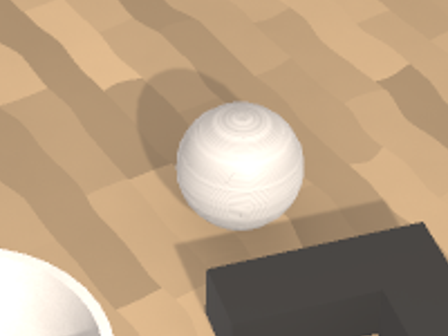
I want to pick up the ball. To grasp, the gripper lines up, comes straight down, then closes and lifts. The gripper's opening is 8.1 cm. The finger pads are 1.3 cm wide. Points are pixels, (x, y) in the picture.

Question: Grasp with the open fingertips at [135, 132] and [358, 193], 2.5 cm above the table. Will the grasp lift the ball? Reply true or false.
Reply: true
